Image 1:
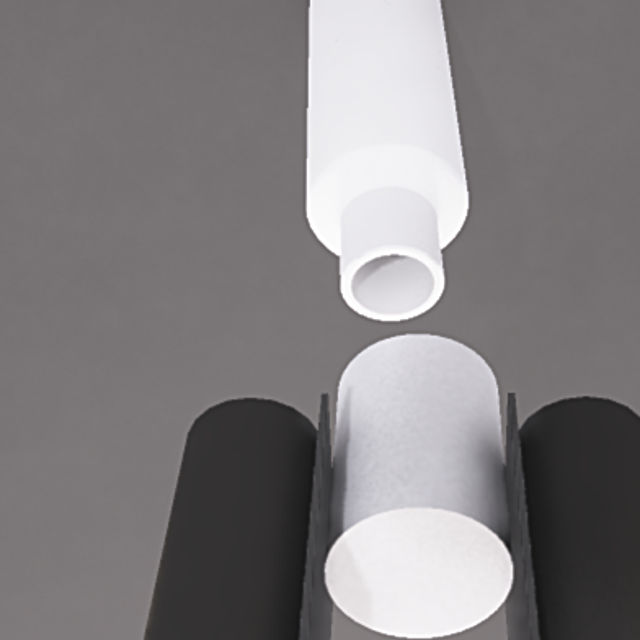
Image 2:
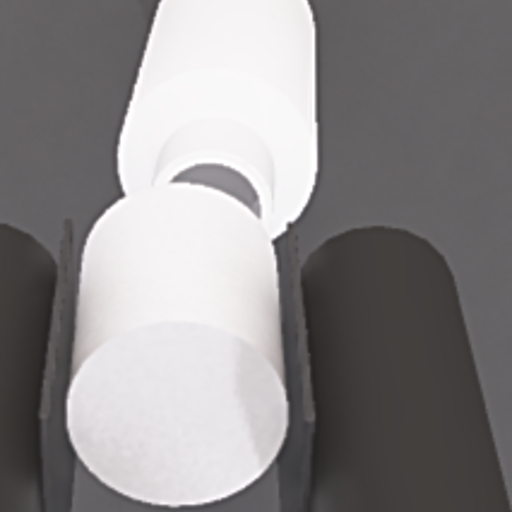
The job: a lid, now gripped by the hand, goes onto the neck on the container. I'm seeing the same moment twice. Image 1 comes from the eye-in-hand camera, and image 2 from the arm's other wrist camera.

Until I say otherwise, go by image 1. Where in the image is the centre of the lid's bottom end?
(418, 394)
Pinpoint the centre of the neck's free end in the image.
(392, 285)
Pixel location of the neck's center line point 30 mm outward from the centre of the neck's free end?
(406, 497)
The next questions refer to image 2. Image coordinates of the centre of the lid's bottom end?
(179, 269)
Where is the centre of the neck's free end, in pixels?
(210, 210)
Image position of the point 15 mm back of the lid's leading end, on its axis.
(178, 357)
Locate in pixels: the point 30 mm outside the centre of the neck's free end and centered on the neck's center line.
(193, 338)
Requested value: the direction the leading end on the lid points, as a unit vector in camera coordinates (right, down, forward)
[-0.01, -0.50, 0.87]
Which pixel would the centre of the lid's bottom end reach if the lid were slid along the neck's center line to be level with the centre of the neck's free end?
(189, 205)
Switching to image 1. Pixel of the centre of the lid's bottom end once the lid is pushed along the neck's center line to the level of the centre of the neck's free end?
(409, 287)
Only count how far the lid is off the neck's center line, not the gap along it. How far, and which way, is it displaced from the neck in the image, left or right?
2 mm right
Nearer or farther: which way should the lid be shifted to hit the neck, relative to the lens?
Nearer
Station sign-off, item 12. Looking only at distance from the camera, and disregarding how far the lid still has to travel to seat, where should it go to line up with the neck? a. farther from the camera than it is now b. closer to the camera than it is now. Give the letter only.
b
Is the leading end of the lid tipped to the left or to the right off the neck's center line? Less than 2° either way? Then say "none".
Right
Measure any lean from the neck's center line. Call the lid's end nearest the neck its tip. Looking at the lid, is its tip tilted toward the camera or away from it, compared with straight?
away
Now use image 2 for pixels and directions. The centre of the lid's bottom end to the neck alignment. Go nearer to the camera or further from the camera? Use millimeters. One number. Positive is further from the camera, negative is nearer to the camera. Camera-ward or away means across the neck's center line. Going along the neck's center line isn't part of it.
0
